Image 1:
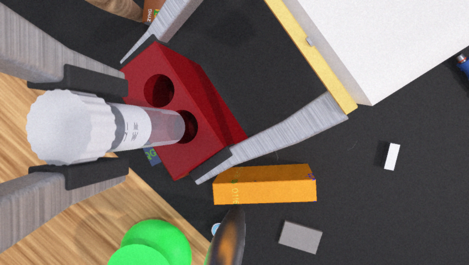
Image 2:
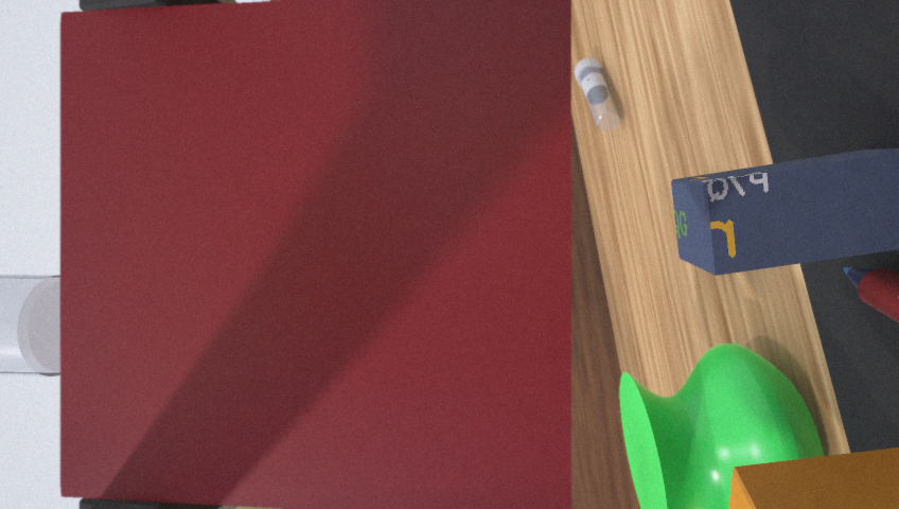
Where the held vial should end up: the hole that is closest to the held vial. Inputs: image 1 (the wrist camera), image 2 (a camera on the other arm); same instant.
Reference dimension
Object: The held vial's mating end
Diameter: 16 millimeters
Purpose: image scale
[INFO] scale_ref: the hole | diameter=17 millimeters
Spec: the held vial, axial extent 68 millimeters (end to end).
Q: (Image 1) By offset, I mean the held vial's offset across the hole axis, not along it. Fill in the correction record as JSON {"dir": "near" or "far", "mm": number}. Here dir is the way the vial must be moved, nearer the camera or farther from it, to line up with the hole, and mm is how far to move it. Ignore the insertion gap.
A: {"dir": "near", "mm": 1.8}

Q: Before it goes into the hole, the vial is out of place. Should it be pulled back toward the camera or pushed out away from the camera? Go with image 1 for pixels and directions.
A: Pulled back
